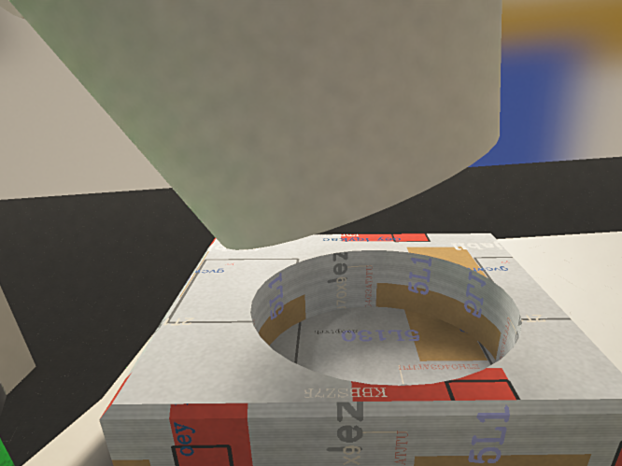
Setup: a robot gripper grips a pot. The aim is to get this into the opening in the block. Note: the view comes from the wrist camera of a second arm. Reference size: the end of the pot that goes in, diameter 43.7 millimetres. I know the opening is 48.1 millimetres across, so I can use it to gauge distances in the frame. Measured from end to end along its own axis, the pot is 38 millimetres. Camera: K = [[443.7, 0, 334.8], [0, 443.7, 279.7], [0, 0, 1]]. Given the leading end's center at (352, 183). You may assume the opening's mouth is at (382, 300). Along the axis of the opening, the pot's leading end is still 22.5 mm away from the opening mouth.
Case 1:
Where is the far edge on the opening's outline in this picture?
(381, 250)
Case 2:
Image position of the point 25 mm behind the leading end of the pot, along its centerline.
(287, 9)
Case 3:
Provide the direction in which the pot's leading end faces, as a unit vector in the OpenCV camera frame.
[0.37, 0.86, 0.35]
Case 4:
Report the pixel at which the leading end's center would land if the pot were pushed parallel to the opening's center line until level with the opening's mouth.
(350, 309)
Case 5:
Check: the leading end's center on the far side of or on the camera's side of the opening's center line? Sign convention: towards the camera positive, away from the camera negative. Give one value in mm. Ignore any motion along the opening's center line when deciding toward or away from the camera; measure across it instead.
4
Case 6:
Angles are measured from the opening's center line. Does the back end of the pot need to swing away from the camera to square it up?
No
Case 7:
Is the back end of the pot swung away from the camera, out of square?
Yes
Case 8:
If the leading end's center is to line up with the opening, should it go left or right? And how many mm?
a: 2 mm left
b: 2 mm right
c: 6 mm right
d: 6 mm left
c
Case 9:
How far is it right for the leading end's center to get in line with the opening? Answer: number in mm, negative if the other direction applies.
6
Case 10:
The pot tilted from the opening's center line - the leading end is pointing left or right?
Right
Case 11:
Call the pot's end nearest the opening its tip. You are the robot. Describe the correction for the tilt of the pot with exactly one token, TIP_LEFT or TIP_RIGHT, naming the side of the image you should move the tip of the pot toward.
TIP_LEFT
